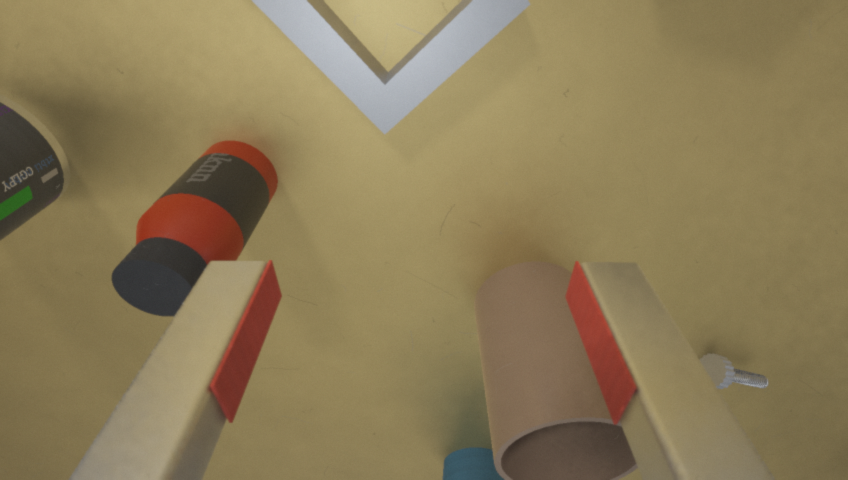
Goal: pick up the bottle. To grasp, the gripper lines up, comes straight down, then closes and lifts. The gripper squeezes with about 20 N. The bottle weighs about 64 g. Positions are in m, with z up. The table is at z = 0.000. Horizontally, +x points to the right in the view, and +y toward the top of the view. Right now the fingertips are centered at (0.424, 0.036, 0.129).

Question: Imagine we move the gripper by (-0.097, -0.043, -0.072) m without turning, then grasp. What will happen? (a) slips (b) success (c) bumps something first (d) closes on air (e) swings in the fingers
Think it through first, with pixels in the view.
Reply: Open fingertips: (118, 239) and (270, 240)
Their height above the table: 0.057 m
Way in: clear.
The fingers overlap it by 0.031 m from their tips.
Width at the pads: 0.038 m
Once gripped, the pads press on it head-on.
Weight: about 64 g
Center of mass: (209, 216), 0.000 m horizontally from the middle of where it's gripped
The pads can hold that.
Answer: b
